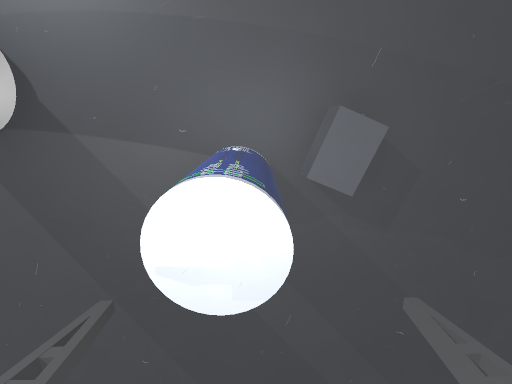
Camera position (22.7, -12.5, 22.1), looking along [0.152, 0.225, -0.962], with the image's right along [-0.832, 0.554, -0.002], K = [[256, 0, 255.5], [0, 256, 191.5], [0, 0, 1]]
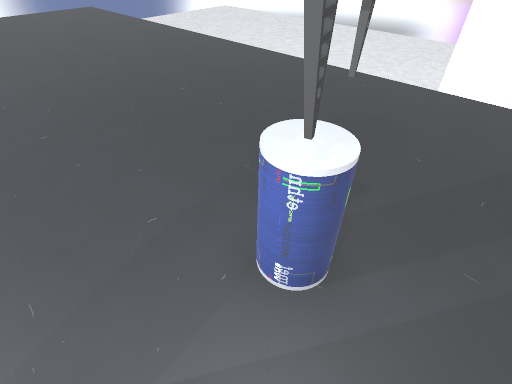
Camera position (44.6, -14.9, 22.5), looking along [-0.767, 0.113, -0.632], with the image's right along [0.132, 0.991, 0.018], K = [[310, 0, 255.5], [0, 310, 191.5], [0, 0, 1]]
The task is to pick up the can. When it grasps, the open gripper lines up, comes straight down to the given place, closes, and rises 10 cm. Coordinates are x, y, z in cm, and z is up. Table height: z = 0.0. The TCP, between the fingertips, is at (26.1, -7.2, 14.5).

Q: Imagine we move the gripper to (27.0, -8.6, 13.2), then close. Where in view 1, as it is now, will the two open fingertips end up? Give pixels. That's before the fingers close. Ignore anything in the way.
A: (91, 269) and (349, 267)

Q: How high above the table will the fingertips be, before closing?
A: 13.2 cm

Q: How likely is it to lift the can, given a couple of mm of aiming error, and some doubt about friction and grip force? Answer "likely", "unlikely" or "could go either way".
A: unlikely
